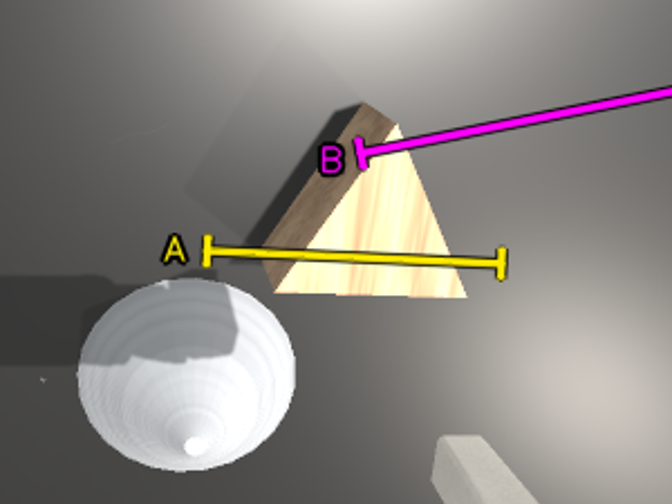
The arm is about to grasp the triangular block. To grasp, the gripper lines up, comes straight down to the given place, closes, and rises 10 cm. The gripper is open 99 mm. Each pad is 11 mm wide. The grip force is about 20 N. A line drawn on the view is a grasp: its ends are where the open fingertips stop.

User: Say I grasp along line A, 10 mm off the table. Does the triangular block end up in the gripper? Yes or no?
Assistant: Yes
